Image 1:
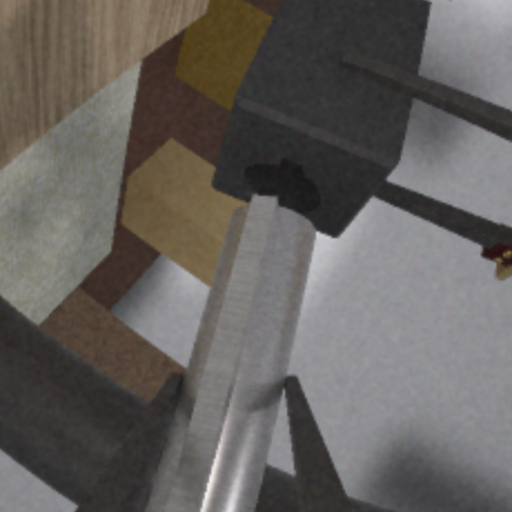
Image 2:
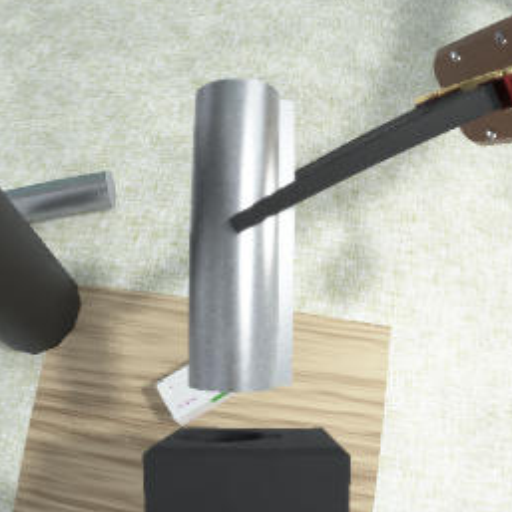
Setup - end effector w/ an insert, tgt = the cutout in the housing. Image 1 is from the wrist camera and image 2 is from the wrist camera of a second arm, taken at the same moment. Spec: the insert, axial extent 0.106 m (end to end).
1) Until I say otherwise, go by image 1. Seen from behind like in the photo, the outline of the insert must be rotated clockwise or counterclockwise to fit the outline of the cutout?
clockwise
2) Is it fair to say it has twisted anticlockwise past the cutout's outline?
Yes
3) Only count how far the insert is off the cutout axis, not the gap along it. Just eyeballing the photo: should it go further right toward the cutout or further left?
It should go further left.
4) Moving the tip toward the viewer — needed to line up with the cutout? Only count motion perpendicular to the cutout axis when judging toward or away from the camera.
no
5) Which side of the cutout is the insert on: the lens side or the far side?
the lens side
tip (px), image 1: (273, 227)
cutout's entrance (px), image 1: (280, 191)
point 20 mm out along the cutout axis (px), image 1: (263, 235)
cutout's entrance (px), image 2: (219, 435)
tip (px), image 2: (233, 385)
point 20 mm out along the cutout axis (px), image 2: (219, 379)
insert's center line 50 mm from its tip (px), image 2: (234, 243)
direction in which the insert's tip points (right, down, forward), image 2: [-0.01, 1.00, 0.07]
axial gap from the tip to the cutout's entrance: 17.8 mm
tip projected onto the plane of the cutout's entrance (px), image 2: (233, 436)
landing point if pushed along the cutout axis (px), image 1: (288, 187)
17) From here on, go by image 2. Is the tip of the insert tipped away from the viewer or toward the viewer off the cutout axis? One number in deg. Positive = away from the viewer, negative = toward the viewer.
6
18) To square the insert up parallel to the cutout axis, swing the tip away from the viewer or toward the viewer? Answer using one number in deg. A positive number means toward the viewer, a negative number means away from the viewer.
6
